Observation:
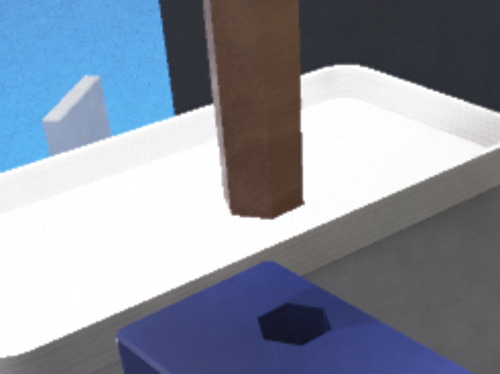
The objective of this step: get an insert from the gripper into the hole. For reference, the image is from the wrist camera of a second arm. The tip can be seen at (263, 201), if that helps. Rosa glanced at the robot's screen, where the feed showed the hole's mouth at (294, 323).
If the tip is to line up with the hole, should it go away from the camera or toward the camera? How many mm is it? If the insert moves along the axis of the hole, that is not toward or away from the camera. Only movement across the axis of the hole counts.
Toward, 3.3 mm
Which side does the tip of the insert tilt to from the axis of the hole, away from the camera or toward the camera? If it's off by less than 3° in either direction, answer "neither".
neither
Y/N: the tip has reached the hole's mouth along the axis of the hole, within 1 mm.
No
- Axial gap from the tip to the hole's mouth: 25.2 mm
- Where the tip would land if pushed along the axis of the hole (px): (271, 316)
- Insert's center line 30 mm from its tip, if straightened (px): (251, 23)
